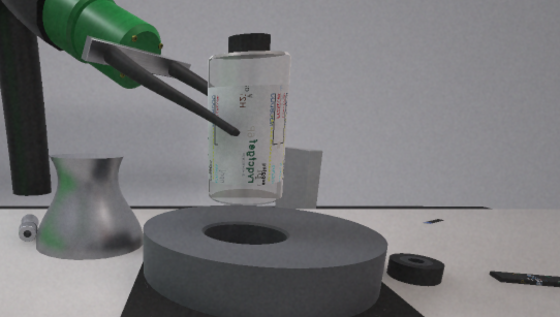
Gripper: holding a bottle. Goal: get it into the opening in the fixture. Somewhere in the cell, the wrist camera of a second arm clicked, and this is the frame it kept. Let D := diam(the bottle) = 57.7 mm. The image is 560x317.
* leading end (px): (244, 196)
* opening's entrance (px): (245, 231)
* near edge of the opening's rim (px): (244, 243)
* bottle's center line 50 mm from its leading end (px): (246, 131)
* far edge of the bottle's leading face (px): (245, 188)
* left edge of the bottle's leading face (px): (210, 196)
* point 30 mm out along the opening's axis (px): (247, 193)
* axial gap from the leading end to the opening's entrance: 25.5 mm
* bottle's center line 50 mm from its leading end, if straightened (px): (248, 131)
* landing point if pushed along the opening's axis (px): (242, 227)
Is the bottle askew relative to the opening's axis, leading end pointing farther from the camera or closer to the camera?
farther
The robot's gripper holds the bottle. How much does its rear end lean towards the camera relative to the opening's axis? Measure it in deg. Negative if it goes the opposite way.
+5
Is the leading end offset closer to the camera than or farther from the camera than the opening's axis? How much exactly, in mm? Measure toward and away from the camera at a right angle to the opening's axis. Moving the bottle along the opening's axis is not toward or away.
Unclear from this view: probably between 11.0 mm farther and 24.0 mm farther. A closer look or another angle would help.
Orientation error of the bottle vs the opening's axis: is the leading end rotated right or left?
right
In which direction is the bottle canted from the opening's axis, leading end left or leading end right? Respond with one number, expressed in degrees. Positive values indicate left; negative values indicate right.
-2
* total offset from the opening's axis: 13.0 mm
